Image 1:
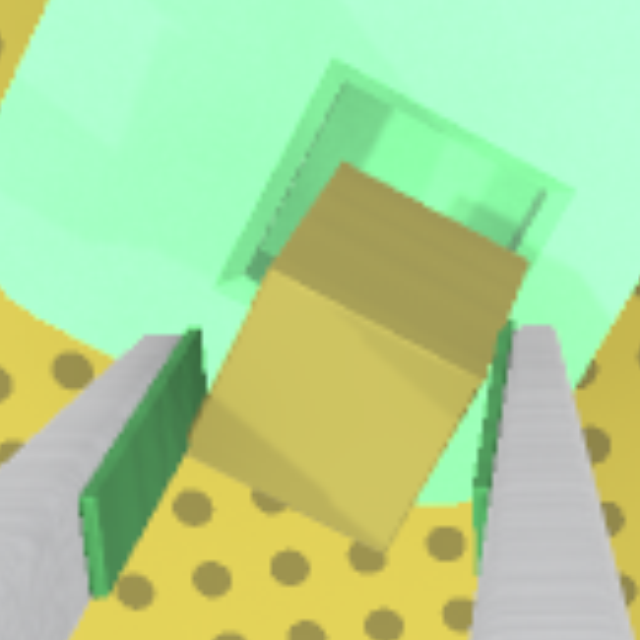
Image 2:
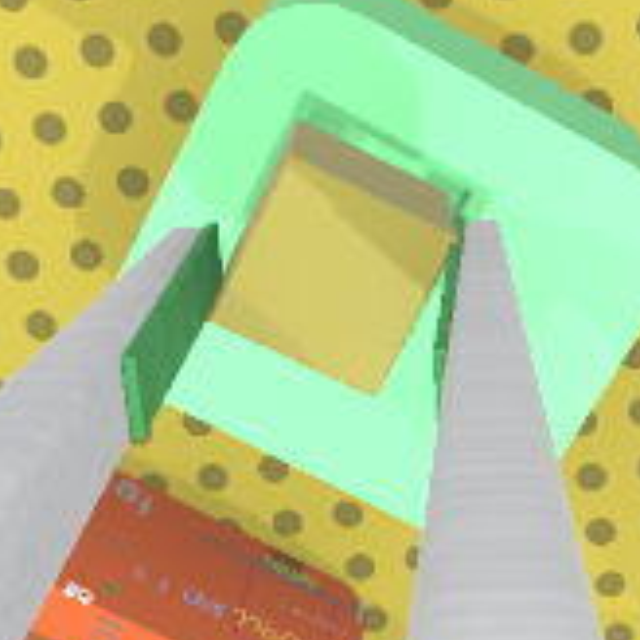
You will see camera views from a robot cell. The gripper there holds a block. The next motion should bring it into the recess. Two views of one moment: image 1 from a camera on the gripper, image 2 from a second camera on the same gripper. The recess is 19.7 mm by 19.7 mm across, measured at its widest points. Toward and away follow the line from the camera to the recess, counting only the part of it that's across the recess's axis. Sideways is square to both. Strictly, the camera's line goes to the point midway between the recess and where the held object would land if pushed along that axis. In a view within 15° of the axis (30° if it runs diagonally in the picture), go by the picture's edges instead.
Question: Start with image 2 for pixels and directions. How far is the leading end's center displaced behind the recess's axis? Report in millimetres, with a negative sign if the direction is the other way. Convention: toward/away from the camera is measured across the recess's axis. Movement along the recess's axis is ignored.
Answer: -2.2

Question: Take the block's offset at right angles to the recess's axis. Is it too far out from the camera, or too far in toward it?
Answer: Too far in toward the camera, 2.2 mm.

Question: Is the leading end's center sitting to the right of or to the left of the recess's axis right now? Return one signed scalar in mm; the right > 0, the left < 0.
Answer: -1.6

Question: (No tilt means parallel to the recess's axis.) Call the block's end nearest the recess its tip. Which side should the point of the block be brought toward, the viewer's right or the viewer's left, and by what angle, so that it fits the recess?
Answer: The viewer's right, 4°

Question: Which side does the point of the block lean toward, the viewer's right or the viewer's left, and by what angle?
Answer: The viewer's left, 4°

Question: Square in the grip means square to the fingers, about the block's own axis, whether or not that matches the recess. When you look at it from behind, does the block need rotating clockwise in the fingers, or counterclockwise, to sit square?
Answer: counterclockwise

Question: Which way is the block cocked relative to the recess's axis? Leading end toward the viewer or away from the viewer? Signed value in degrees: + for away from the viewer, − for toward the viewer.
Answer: 8

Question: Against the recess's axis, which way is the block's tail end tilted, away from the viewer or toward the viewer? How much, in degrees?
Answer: toward, 8 degrees
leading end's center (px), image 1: (393, 292)
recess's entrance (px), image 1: (392, 240)
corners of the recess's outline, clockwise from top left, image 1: (342, 84), (548, 197), (440, 386), (239, 281)
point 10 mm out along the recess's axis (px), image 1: (380, 273)
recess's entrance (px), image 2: (351, 229)
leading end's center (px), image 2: (336, 226)
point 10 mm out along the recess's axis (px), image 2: (340, 260)
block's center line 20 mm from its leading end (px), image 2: (333, 272)
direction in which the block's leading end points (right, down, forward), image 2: [-0.11, -0.24, 0.96]
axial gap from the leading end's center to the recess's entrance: 6.7 mm
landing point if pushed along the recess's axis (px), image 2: (344, 206)
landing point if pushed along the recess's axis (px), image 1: (401, 269)

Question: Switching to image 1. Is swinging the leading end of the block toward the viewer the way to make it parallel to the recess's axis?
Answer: no

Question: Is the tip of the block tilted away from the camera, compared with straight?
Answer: No
